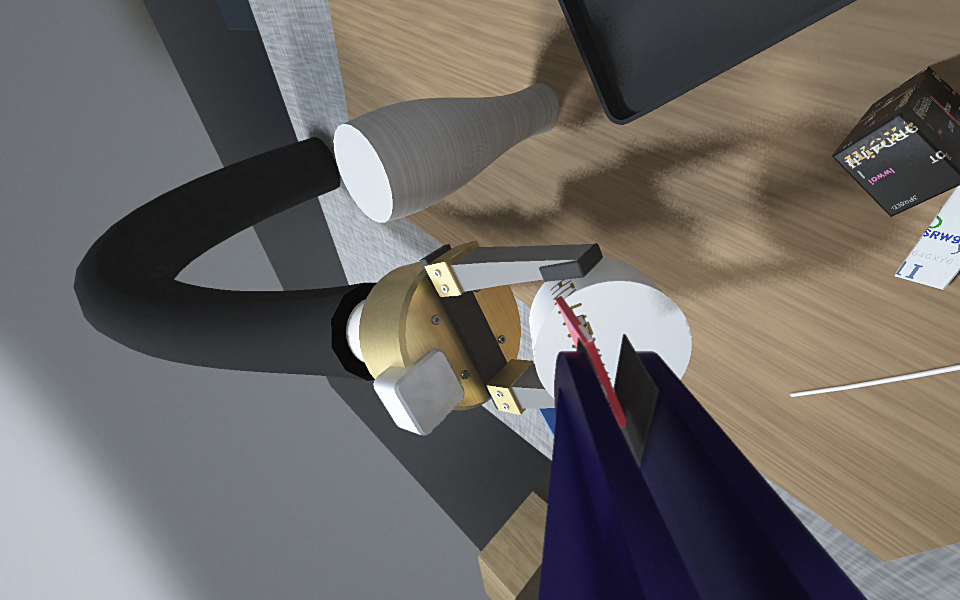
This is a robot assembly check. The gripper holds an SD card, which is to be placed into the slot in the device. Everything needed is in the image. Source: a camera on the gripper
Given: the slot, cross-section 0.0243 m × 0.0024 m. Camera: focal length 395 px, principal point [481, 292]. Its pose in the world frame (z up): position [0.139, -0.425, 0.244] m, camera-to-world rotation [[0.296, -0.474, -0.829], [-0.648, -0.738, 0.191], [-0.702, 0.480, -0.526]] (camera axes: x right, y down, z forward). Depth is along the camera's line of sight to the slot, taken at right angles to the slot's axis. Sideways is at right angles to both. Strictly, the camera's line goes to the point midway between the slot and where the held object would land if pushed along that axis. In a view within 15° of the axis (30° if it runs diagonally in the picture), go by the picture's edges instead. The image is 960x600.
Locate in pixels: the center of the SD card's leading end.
[572, 331]
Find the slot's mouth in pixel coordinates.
[591, 345]
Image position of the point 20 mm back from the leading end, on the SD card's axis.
[591, 361]
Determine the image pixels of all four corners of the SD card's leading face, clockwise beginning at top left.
[554, 298], [561, 295], [589, 362], [583, 364]
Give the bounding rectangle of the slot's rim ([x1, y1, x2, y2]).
[576, 314, 606, 375]
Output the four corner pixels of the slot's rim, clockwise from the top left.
[576, 316], [583, 314], [606, 372], [599, 375]
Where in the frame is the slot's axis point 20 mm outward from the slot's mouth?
[605, 377]
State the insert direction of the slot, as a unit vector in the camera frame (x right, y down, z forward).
[0.05, -0.35, 0.94]
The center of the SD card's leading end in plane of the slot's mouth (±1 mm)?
No
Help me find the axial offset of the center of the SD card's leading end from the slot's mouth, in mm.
13.0
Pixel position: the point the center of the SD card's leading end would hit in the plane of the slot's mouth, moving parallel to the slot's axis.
[566, 314]
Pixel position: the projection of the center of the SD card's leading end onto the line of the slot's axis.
[600, 365]
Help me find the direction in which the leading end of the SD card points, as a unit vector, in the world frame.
[-0.66, 0.41, -0.63]
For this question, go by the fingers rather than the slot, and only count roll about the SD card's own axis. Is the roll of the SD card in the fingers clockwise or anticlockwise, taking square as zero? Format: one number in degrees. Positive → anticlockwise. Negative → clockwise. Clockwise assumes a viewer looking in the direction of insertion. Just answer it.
24.6
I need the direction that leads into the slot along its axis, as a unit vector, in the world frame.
[-0.60, 0.40, -0.70]
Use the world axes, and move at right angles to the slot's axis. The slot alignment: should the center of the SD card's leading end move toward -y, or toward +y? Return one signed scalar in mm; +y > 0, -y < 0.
-13.4
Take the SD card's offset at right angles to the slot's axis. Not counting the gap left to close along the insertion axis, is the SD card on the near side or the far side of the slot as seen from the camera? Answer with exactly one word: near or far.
near
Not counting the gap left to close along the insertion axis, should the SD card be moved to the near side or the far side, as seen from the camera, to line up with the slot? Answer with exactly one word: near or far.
far
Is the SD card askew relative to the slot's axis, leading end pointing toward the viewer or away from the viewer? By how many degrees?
1.3 degrees away
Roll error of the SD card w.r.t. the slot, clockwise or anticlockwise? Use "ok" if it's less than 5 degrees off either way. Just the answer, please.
ok
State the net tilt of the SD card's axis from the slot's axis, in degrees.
5.6
